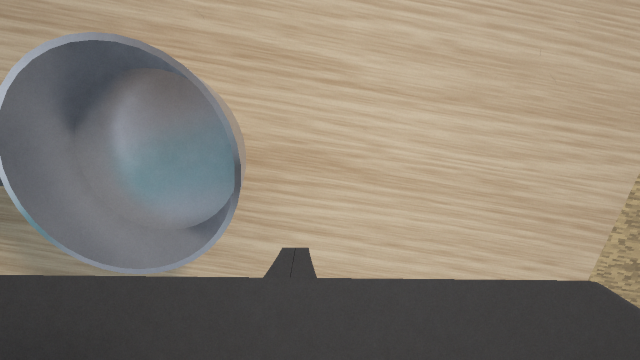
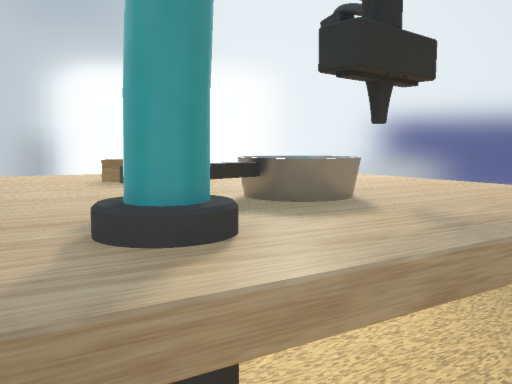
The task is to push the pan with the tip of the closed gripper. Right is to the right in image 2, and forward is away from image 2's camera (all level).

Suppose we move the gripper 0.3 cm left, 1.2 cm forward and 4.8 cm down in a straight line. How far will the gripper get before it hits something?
All the way
